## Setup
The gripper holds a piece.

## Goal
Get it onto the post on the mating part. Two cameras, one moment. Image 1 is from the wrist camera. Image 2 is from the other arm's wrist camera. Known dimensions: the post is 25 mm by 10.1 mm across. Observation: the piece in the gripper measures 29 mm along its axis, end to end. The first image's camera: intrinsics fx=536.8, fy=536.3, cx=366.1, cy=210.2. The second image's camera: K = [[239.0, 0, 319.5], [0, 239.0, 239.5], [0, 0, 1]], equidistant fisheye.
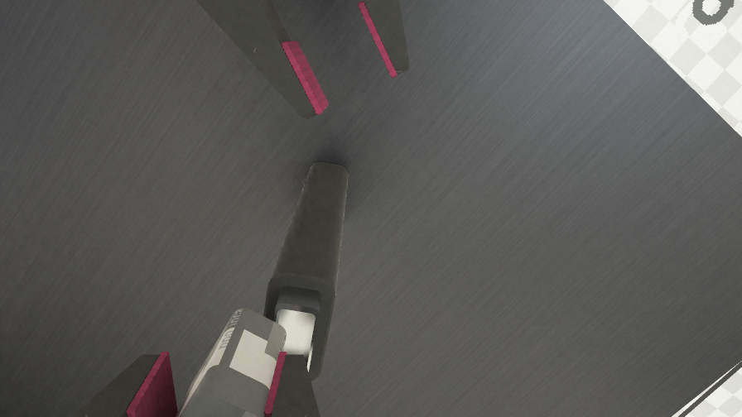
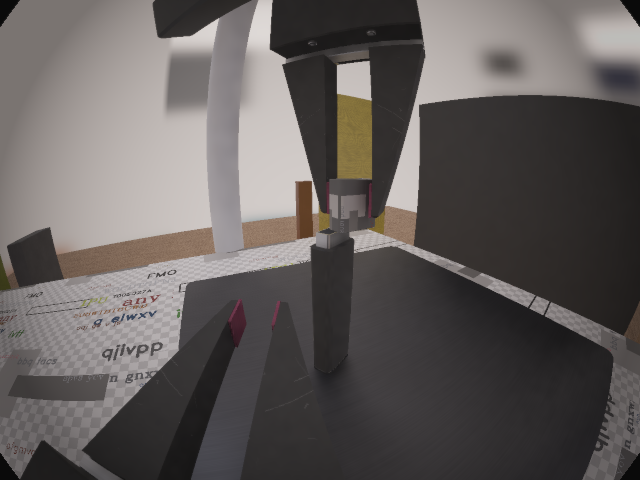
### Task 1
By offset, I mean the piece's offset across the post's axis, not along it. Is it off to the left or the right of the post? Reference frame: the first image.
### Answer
left
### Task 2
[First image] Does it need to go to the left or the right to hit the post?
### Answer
right
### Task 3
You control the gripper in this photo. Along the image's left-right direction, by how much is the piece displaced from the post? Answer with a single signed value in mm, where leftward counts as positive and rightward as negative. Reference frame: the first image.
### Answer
+11.1 mm
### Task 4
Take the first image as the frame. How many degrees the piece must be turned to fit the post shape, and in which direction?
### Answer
21° counterclockwise
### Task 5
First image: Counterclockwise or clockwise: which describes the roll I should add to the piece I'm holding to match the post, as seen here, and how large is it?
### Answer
Counterclockwise, 21°.
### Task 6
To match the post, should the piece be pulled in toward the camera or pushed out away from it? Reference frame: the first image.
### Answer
Pulled in
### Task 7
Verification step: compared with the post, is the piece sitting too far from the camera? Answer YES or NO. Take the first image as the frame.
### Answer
YES
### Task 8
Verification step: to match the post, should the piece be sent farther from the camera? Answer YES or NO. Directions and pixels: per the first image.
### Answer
NO
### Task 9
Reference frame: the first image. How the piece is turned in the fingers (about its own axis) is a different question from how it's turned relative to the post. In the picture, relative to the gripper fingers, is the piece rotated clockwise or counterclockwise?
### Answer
It's rotated clockwise.
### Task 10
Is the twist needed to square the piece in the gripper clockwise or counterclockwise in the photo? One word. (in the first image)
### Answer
counterclockwise
